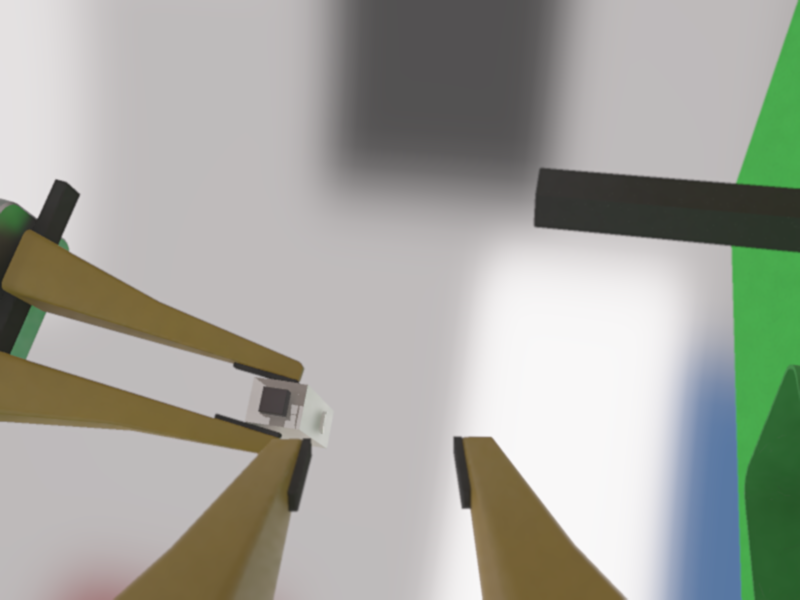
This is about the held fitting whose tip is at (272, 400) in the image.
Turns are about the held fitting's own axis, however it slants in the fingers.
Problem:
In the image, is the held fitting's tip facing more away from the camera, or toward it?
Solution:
Toward

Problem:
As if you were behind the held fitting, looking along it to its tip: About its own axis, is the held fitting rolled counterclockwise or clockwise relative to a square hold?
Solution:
Clockwise

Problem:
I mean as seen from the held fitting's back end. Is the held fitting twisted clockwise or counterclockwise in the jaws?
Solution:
Clockwise

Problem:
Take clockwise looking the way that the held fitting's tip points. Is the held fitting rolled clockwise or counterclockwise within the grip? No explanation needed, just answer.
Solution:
Clockwise
